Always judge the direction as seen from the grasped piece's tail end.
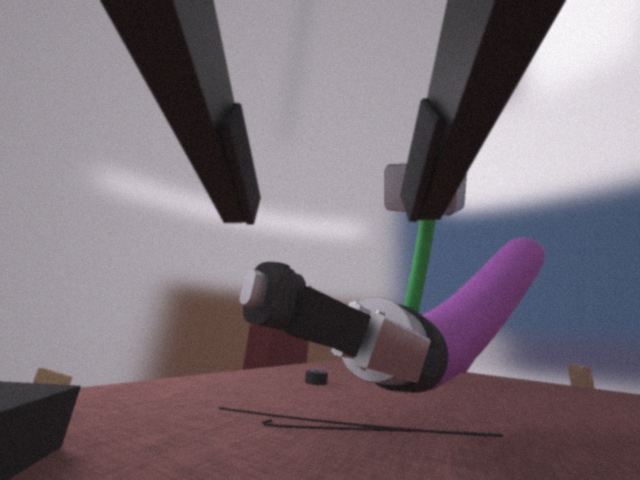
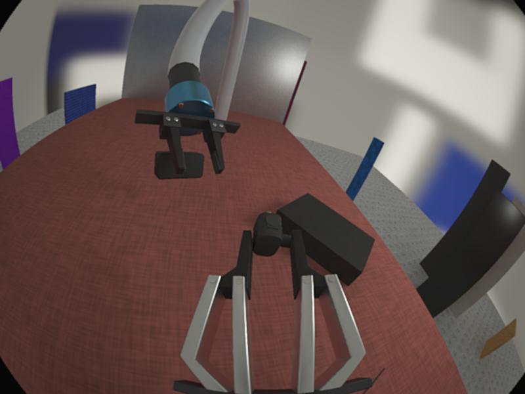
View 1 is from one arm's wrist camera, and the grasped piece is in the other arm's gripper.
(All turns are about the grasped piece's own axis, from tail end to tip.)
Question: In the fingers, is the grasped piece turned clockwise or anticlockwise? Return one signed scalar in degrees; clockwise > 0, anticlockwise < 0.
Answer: +17
